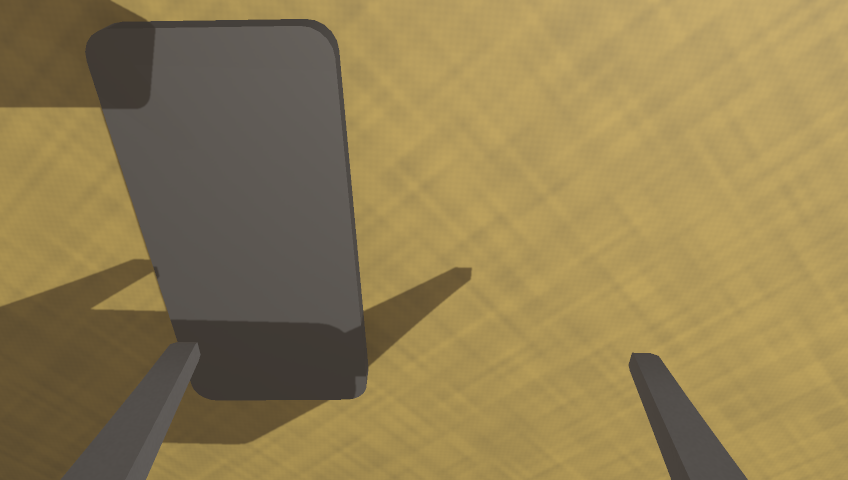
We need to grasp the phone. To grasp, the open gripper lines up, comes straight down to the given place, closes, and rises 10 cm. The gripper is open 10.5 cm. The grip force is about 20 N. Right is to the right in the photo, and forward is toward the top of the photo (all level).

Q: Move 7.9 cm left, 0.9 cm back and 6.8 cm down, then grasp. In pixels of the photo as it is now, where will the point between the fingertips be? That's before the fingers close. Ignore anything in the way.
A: (194, 234)

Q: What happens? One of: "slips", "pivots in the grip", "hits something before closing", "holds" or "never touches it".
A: hits something before closing

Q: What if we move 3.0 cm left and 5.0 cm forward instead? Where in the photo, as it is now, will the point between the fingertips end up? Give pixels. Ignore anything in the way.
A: (261, 165)

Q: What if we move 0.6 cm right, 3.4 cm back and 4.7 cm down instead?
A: (436, 329)
